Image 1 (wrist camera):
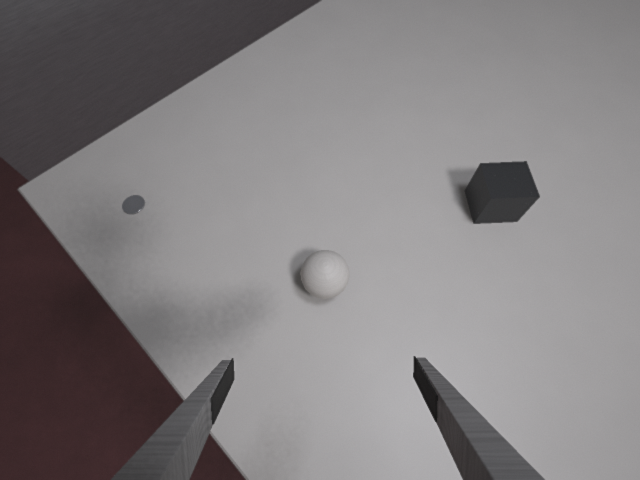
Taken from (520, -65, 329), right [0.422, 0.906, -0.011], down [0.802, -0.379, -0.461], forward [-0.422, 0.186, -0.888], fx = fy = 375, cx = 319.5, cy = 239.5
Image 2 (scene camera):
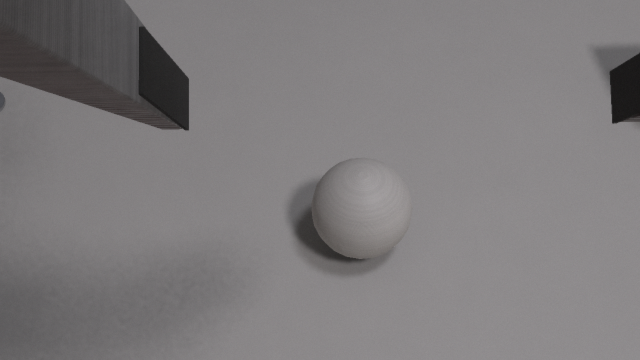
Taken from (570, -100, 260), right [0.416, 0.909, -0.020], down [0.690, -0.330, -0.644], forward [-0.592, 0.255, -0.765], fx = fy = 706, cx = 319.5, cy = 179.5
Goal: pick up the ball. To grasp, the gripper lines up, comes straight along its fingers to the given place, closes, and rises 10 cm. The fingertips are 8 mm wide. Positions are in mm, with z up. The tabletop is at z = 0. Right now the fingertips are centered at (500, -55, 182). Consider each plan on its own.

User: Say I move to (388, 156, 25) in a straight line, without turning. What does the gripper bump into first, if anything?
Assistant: The block

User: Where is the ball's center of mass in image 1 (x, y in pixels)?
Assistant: (325, 274)

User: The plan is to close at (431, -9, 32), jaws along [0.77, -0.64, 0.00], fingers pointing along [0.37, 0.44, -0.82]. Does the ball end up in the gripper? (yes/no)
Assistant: no

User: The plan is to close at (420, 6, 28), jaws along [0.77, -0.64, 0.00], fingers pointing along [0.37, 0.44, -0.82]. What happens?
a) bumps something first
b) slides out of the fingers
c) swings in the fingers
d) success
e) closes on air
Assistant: b

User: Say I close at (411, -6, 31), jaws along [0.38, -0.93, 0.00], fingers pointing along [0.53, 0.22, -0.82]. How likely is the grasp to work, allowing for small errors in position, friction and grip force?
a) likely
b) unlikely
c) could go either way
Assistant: c

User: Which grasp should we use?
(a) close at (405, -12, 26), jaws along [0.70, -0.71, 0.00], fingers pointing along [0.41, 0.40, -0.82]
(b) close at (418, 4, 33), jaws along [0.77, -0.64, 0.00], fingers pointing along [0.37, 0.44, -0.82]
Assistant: (a)

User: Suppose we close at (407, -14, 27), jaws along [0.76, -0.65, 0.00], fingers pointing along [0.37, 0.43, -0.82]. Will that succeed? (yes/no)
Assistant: yes

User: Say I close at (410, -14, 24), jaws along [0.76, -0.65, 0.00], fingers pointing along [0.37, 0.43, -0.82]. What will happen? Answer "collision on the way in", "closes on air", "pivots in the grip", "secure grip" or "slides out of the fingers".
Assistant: secure grip

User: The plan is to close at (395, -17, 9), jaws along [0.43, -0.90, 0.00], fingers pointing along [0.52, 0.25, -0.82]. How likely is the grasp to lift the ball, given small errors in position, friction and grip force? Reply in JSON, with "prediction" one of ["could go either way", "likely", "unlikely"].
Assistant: {"prediction": "unlikely"}

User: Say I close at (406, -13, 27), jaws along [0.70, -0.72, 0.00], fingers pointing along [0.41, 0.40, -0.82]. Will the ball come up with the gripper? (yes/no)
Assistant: yes

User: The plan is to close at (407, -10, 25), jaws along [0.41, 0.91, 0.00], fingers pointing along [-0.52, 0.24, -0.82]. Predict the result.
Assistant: It's held firmly, and lifts cleanly.
